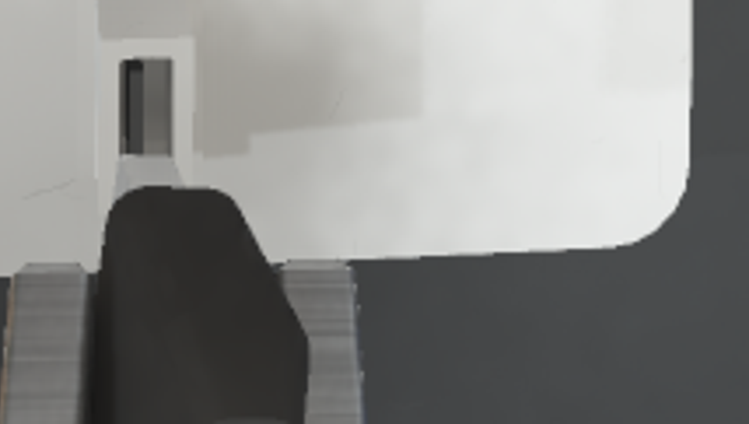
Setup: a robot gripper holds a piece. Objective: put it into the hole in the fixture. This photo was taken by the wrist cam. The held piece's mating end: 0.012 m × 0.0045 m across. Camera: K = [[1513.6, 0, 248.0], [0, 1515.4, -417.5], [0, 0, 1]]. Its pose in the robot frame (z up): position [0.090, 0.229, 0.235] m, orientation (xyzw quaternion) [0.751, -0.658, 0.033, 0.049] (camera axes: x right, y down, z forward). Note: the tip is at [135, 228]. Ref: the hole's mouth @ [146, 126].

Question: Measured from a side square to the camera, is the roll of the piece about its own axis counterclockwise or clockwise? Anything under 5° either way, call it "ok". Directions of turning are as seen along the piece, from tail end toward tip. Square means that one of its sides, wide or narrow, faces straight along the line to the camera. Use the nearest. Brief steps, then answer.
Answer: Across its tip, its midline runs from [108, 227] to [162, 229]
Square to the camera, that would run from [109, 240] to [161, 216]
So it's rolled about 27° clockwise
Final answer: Clockwise
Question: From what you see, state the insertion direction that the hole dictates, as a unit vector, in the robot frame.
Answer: [0.00, 0.00, -1.00]
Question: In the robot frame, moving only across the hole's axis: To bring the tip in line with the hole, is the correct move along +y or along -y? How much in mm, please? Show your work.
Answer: Move right ≈ 1.8 mm, along [0.23, -0.97, 0.00]
Move farther from the camera ≈ -1.5 mm, along [-0.97, -0.23, 0.00]
y: 1.8 × -0.97 + -1.5 × -0.23 = -1.4 mm
Final answer: -y, 1.4 mm
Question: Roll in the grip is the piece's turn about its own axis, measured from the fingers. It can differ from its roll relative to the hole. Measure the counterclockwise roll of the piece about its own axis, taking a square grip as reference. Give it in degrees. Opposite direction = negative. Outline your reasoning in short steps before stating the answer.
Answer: Across its tip, its midline runs from [108, 227] to [162, 229]
Square in the fingers, that would run from [107, 231] to [163, 225]
So it's rolled about 8° clockwise
Final answer: -8
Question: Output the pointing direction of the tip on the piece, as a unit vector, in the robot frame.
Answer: [-0.02, 0.12, -0.99]
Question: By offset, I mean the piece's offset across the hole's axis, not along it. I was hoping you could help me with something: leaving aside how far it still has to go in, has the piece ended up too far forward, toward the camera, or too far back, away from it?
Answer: back
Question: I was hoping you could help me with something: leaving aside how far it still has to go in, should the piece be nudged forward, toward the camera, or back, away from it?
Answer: forward
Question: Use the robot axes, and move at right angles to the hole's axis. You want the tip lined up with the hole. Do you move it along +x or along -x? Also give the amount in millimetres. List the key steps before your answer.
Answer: Move right ≈ 1.8 mm, along [0.23, -0.97, 0.00]
Move farther from the camera ≈ -1.5 mm, along [-0.97, -0.23, 0.00]
x: 1.8 × 0.23 + -1.5 × -0.97 = 1.9 mm
Final answer: +x, 1.9 mm
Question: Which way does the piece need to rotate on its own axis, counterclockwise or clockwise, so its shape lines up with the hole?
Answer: Counterclockwise
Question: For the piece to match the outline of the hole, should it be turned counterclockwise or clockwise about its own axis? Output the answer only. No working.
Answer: Counterclockwise
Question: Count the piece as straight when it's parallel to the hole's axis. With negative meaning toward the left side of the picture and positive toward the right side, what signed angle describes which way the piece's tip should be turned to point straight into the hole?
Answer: +7°
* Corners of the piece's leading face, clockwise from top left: [118, 153], [173, 155], [152, 303], [97, 301]
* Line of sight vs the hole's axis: 22°
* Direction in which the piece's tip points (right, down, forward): [-0.23, -0.02, 0.97]
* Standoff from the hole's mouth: 16.9 mm
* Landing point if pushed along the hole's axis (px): [128, 144]
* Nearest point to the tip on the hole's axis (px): [156, 206]
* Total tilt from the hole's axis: 7°
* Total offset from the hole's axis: 2.4 mm
